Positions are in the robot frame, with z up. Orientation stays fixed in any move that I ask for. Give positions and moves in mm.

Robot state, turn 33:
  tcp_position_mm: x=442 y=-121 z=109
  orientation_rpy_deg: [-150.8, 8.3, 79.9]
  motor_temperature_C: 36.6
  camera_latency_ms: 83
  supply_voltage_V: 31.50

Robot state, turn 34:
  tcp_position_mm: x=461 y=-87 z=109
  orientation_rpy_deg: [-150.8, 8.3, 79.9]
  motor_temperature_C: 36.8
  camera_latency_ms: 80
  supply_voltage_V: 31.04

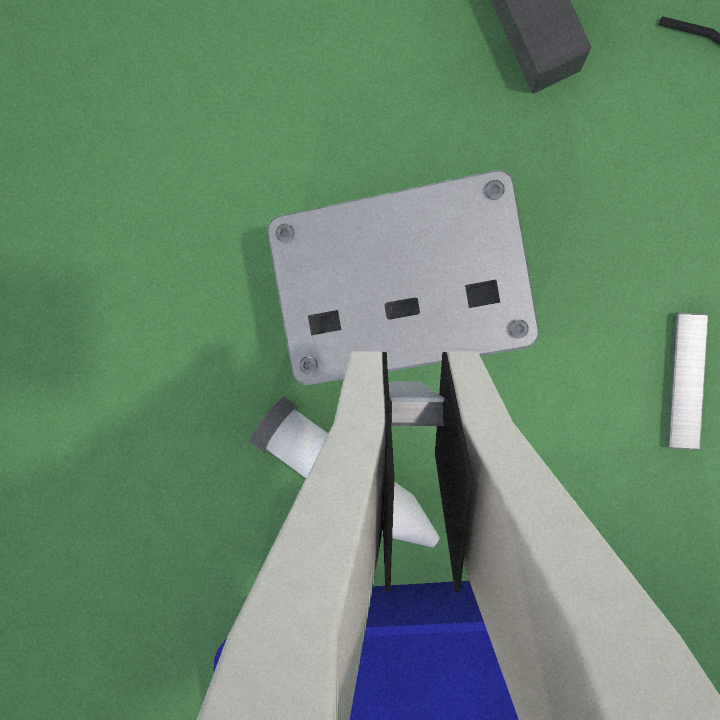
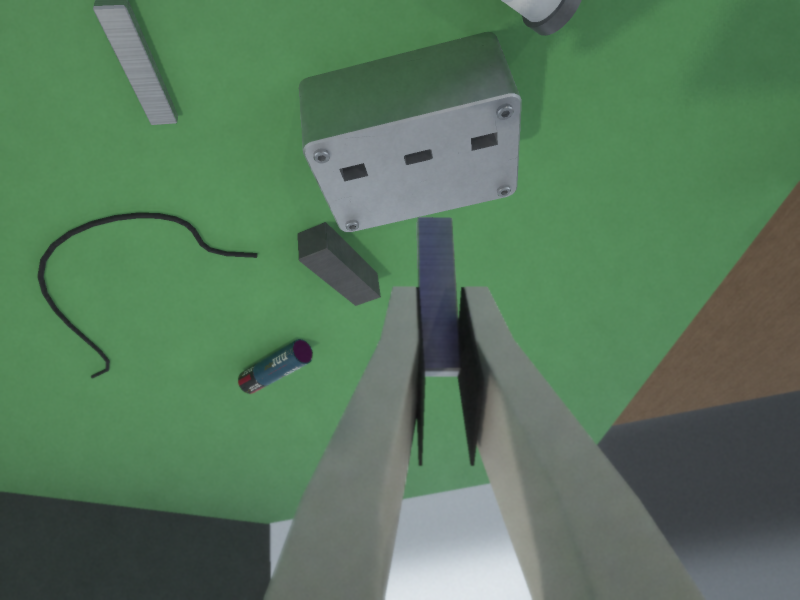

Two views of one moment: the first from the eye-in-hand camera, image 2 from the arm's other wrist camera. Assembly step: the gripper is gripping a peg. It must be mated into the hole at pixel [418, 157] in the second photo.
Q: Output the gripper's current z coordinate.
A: 109 mm
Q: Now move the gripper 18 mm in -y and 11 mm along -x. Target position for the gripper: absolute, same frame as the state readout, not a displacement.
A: x=450 y=-105 z=109
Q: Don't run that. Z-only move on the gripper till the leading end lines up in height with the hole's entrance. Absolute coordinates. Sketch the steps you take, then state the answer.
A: Now at x=461 y=-87 z=109
Move by x=0 y=0 z=-42
x: 461 + 0 = 461
y: -87 + 0 = -87
z: 109 - 42 = 67
=> x=461 y=-87 z=67
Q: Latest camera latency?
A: 80 ms
